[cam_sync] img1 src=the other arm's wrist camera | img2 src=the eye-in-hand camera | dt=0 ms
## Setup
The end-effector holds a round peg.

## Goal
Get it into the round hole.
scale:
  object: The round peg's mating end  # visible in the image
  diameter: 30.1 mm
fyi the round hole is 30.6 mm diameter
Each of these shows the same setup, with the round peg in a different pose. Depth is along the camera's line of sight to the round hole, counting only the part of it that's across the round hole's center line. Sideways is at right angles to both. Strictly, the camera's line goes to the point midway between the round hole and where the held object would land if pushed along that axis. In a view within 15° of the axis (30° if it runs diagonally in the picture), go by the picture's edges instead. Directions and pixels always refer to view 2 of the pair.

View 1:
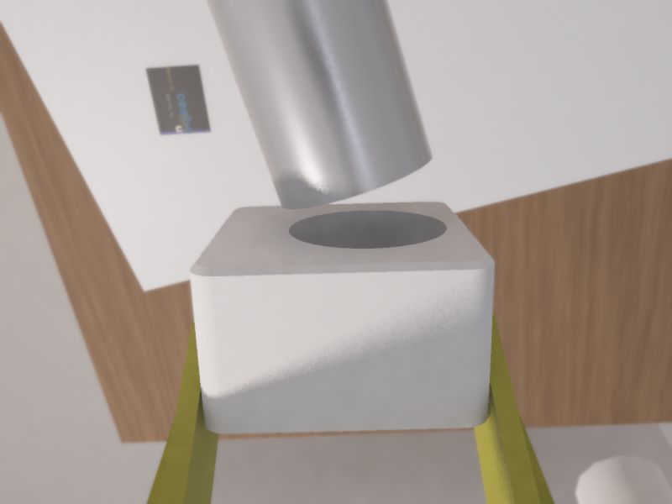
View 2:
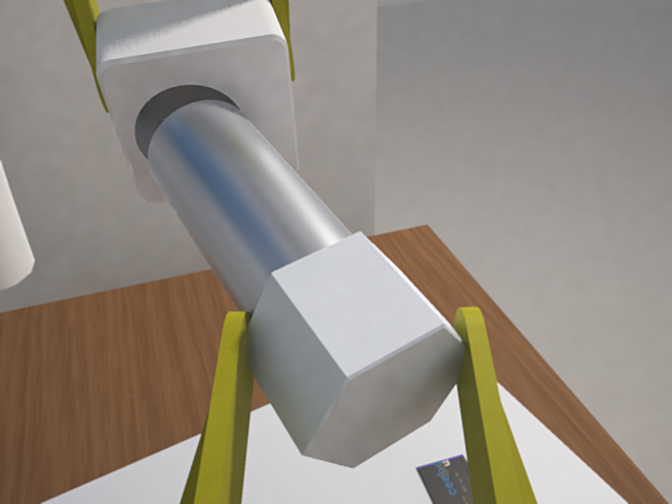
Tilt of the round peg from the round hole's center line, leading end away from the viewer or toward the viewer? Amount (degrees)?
Away, 2 deg
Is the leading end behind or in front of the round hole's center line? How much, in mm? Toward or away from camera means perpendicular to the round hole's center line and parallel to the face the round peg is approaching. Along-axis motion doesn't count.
In front, 0.5 mm
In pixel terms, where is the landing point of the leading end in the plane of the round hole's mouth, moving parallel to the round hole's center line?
(198, 130)
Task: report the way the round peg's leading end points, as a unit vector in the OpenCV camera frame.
[-0.52, -0.61, 0.60]

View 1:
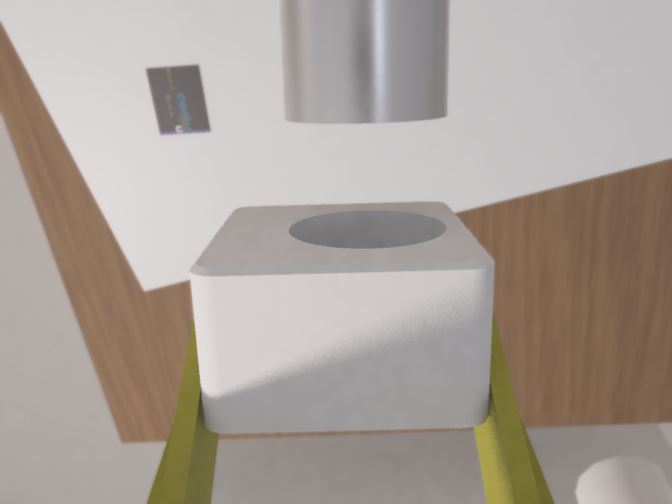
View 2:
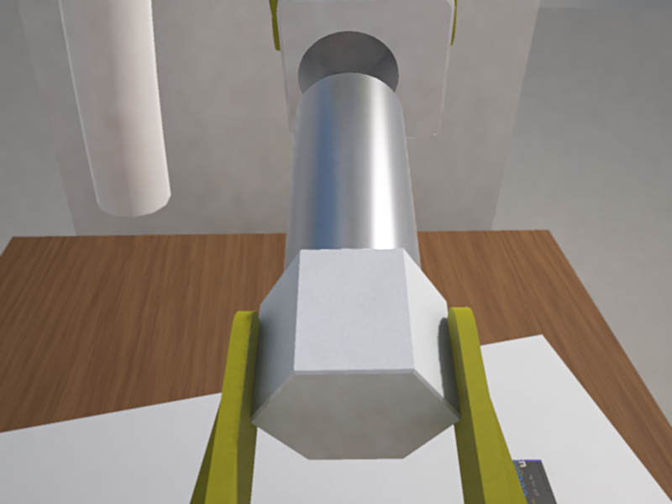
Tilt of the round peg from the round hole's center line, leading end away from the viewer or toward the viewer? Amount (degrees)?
0 deg
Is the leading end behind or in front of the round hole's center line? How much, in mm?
0.0 mm
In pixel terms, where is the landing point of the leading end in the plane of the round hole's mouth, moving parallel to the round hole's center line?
(348, 77)
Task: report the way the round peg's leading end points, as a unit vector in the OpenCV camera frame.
[0.00, -0.74, 0.67]

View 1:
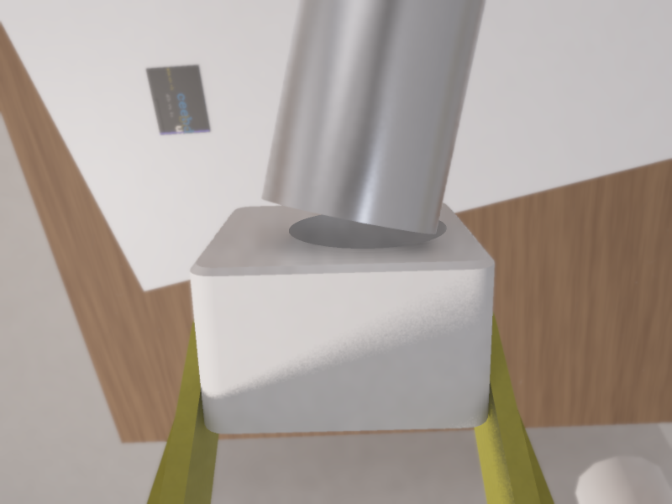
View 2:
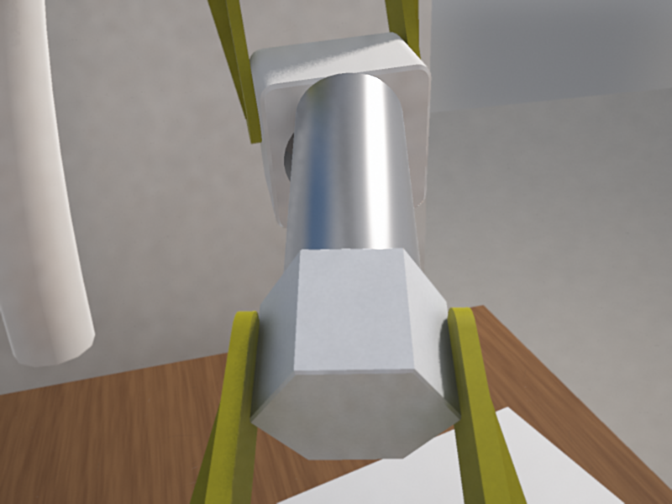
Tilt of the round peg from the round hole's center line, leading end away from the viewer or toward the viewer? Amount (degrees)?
Toward, 5 deg
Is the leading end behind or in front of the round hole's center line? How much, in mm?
In front, 12.2 mm
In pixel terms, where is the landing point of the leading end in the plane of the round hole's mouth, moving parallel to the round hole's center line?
(344, 111)
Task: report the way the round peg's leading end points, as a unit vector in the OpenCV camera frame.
[0.00, -0.74, 0.67]
